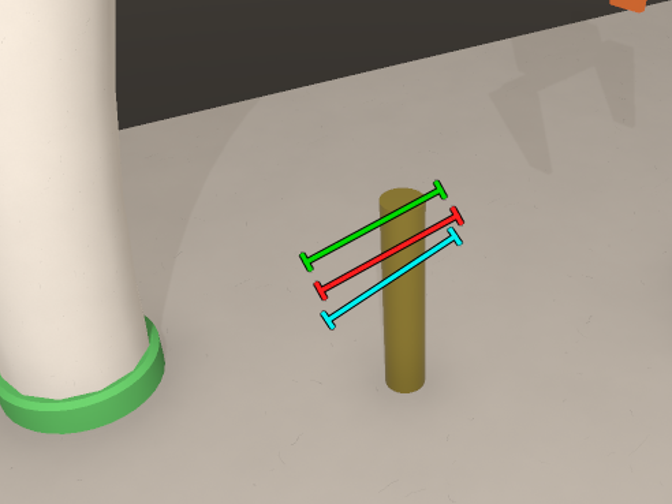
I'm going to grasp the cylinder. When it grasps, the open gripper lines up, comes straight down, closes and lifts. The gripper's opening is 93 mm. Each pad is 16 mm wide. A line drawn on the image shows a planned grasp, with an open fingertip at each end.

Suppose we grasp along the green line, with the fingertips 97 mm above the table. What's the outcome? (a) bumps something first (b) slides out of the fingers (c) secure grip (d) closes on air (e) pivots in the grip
b
